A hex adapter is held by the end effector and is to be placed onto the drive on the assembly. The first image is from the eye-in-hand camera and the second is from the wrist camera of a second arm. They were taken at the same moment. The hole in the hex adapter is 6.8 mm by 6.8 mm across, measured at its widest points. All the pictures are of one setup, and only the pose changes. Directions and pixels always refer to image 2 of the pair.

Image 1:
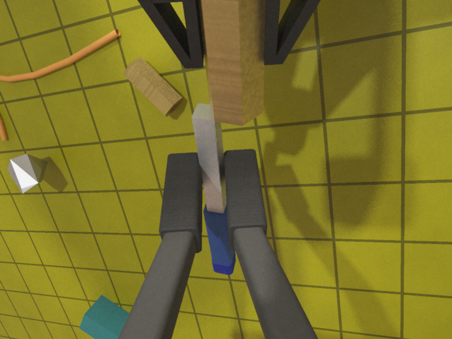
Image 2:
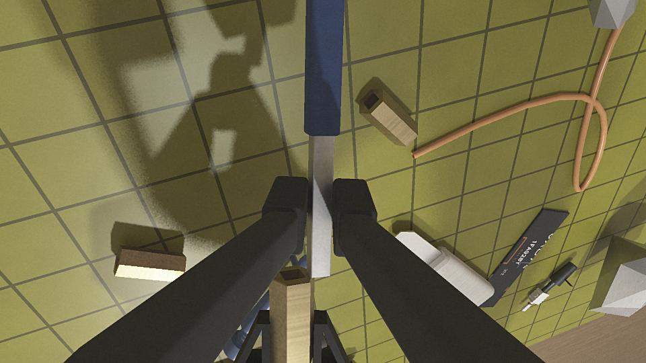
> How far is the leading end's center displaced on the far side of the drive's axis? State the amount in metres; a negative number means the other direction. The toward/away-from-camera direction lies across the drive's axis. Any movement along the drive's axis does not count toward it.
0.000
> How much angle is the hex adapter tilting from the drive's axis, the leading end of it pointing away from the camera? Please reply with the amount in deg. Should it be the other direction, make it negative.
-1

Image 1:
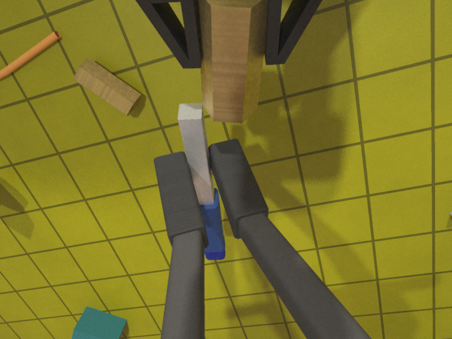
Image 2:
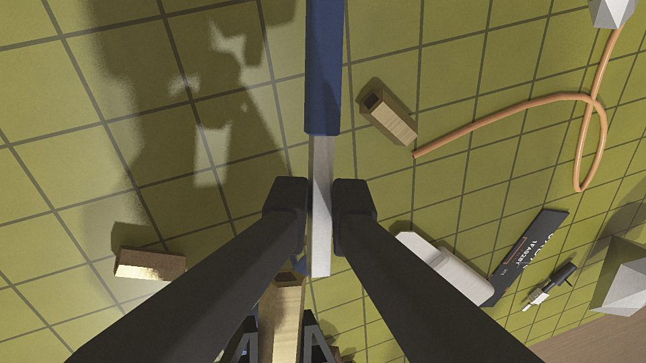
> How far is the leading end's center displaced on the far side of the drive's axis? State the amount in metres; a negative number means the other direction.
-0.002
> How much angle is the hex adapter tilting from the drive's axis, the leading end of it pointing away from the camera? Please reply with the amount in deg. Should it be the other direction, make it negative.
1

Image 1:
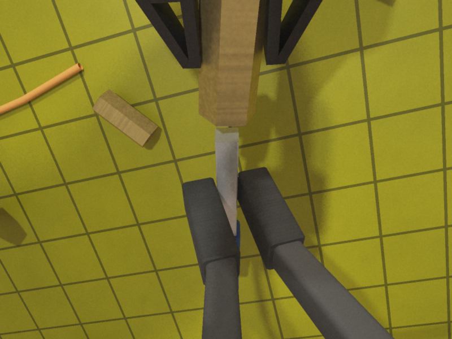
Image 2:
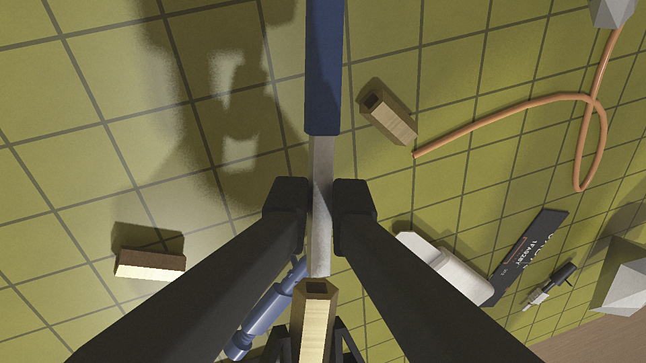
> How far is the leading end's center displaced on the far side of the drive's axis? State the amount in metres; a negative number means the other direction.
0.001
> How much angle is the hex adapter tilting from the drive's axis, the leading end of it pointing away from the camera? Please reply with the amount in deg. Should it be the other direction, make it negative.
-5

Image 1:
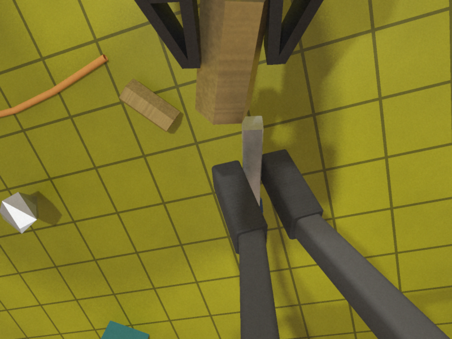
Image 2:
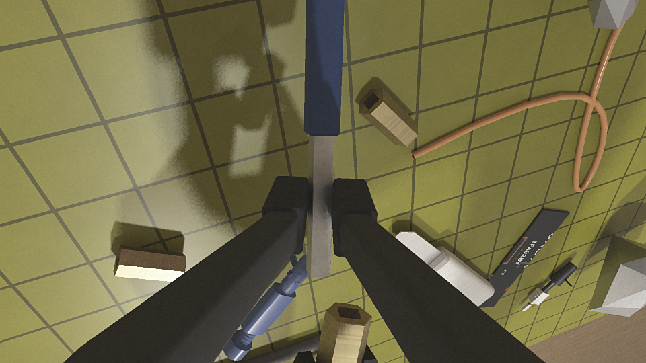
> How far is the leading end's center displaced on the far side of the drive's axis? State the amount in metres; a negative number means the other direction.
-0.004
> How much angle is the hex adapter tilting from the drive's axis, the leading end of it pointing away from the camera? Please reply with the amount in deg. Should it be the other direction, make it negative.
2
